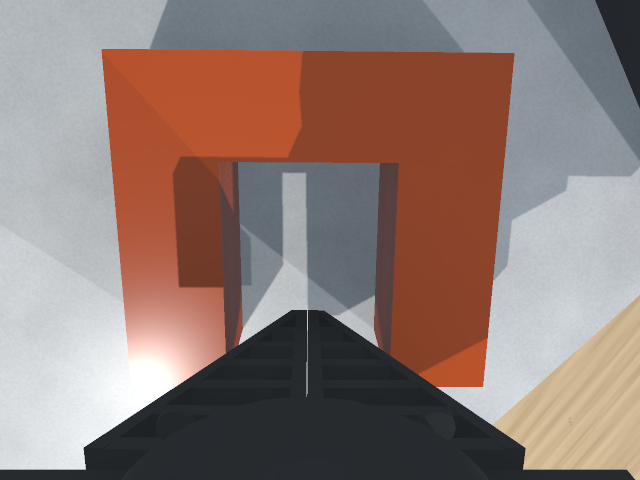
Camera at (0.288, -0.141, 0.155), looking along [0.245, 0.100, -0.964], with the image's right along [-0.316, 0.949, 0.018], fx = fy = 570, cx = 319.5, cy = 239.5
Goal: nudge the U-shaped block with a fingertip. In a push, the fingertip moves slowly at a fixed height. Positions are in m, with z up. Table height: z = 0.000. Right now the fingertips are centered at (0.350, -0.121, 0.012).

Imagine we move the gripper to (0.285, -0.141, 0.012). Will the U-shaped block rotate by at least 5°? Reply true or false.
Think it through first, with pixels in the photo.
The push goes from (307, 333) to (310, 73).
In the photo, it goes mostly up.
The center of mass is at (308, 194).
The push's line passes through the center of mass.
Pushing up, through the center of mass, slides it with almost no turn.
Answer: false

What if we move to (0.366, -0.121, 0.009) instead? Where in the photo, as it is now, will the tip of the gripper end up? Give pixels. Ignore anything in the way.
(289, 378)

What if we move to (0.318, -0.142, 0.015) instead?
(268, 200)

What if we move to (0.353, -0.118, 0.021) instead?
(312, 361)

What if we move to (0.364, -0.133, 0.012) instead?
(248, 365)

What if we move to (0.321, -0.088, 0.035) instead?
(483, 303)
